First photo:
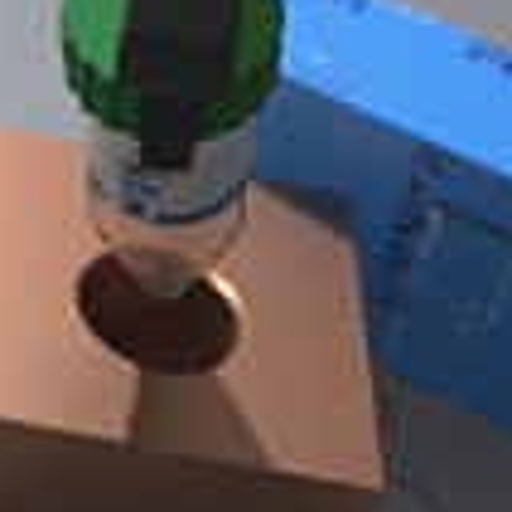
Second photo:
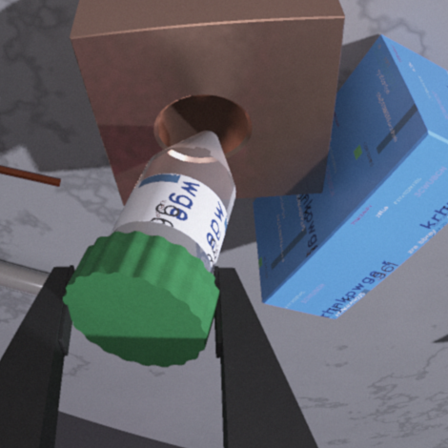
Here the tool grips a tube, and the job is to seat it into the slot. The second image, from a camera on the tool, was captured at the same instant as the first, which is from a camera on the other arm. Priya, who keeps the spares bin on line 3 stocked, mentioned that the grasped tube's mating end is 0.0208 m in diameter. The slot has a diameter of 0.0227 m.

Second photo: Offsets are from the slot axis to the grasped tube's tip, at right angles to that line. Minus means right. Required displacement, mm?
1 mm
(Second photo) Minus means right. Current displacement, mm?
-1 mm
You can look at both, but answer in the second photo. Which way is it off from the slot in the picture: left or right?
Right
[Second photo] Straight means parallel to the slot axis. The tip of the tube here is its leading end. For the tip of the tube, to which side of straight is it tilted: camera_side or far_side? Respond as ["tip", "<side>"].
["tip", "far_side"]
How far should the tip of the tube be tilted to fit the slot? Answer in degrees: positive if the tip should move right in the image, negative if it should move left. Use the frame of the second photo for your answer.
-14°
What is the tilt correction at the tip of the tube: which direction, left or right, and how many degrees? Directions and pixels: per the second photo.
Left, 14°
